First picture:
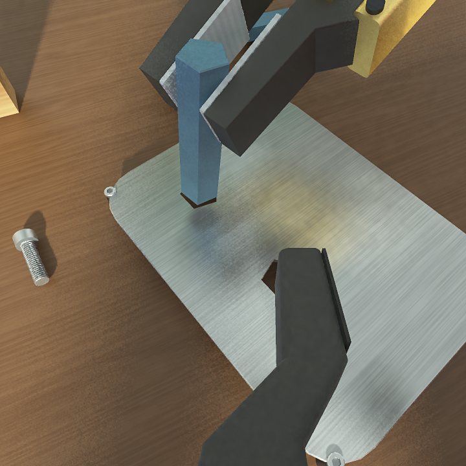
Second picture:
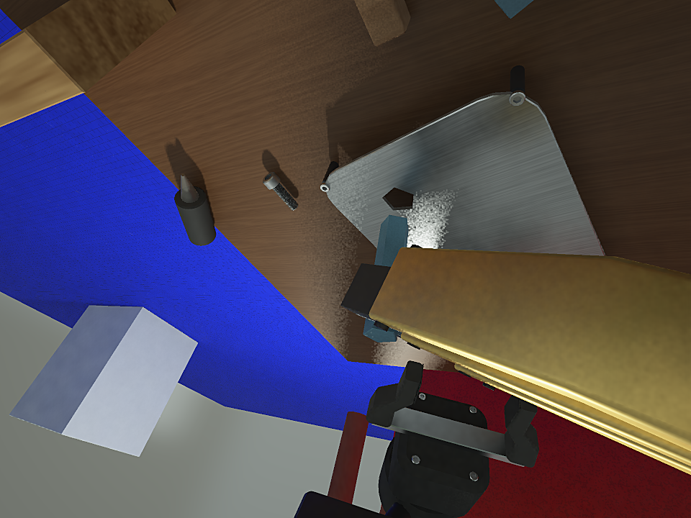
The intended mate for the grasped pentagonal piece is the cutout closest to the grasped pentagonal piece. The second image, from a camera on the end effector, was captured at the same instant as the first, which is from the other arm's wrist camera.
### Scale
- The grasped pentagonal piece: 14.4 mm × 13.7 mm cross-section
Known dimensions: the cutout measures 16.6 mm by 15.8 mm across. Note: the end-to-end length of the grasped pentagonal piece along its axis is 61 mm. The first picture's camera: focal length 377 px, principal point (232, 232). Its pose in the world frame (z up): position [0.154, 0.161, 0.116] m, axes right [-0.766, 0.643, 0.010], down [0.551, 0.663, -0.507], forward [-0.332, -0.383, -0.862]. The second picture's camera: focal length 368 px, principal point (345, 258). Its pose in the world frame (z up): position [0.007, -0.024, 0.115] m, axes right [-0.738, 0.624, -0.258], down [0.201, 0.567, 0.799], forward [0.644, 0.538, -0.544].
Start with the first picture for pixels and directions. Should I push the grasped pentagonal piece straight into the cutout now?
Not yet. Tilt the grasped pentagonal piece's rear end 5° to the left, pivoting on its tip. Twist it 9° clockwise, as seen from its rear end. Move the grasped pentagonal piece 0.65 cm away from the viewer. Then push it straight in.
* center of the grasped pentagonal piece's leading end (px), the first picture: (199, 190)
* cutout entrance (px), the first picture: (199, 192)
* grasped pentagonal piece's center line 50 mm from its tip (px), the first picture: (202, 88)
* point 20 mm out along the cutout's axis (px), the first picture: (196, 162)
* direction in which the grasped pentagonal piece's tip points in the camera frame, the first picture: [-0.09, 0.50, 0.86]
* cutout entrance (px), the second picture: (398, 200)
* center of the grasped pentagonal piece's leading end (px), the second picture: (395, 223)
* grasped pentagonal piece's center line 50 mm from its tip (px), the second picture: (383, 312)
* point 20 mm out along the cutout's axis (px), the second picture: (391, 229)
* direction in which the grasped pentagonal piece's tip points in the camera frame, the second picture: [0.18, -0.82, 0.55]
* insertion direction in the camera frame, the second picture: [0.26, -0.80, 0.54]
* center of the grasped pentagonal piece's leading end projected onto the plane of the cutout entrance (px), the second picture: (399, 208)
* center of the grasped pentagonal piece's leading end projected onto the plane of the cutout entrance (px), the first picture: (201, 204)

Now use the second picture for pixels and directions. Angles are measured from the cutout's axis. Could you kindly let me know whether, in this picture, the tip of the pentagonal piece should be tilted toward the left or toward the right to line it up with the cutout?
The tip should be tilted toward the right.

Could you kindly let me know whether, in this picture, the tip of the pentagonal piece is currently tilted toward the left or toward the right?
The tip is tilted toward the left.
